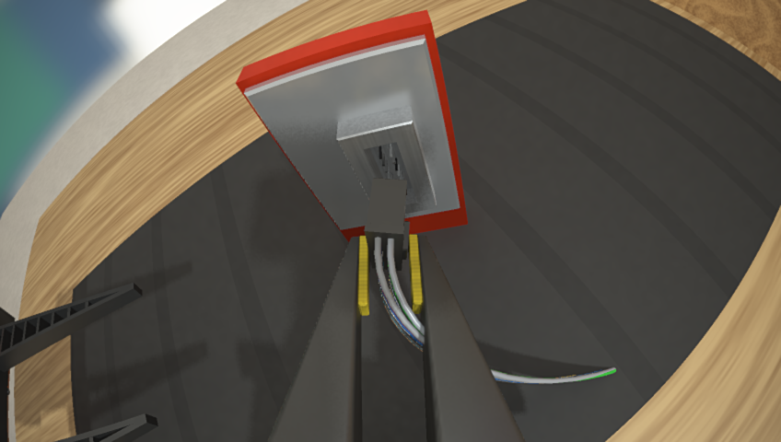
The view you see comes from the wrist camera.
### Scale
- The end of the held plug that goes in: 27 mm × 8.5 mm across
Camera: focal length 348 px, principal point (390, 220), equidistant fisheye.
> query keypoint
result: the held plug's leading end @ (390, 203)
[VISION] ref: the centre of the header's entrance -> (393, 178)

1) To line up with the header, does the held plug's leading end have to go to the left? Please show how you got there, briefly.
Leading end at (390, 203), header at (393, 178)
Gap along the axis ≈ 6.7 mm
Pushed straight in, it lands at (389, 185)
Its miss has a component of 3.8 px to the left
Scale that way ≈ 3.45 px/mm
Offset = 3.8 / 3.45 = 1.1 mm
Answer: No
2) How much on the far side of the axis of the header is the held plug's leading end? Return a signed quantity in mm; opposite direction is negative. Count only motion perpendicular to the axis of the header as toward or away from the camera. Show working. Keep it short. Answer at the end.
Leading end at (390, 203), header at (393, 178)
Gap along the axis ≈ 6.7 mm
Pushed straight in, it lands at (389, 185)
Its miss has a component of 6.7 px further from the camera
Scale that way ≈ 2.2 px/mm
Offset = 6.7 / 2.2 = 3.0 mm
Answer: 3.0
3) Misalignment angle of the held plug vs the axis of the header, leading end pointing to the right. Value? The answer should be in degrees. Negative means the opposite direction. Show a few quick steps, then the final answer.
Leading end at (390, 203)
10 mm back along its center line: (387, 236)
If it were straight, that would be at (392, 234)
The difference has a component of 5.2 px to the left
At about 3.73 px/mm, that's 5.2 / 3.73 = 1.4 mm
Its tail end leans asin(1.4 / 10) = 8° that way, so its leading end points to the right
Answer: 8
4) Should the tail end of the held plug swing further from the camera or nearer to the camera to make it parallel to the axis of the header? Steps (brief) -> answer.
Leading end at (390, 203)
10 mm back along its center line: (387, 236)
If it were straight, that would be at (392, 234)
The difference has a component of 2.6 px further from the camera
At about 1.92 px/mm, that's 2.6 / 1.92 = 1.4 mm
Its tail end leans asin(1.4 / 10) = 8° that way, so its leading end points nearer to the camera
Answer: Nearer
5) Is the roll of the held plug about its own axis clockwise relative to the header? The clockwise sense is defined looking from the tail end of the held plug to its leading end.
Yes
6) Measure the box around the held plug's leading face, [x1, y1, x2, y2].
[373, 177, 407, 224]
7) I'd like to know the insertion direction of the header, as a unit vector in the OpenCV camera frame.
[-0.04, -0.83, 0.55]
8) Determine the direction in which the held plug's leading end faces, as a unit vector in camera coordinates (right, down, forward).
[0.09, -0.90, 0.42]
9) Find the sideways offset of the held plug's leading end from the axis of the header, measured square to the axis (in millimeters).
3.2 mm
